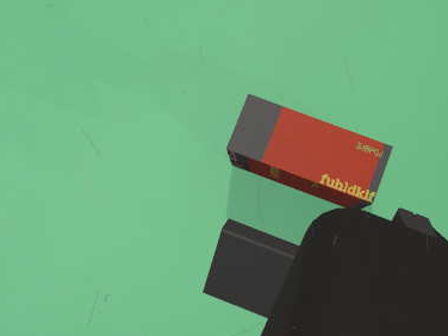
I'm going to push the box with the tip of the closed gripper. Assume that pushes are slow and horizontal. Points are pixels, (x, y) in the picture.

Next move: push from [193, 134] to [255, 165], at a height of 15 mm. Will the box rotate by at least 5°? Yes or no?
Yes
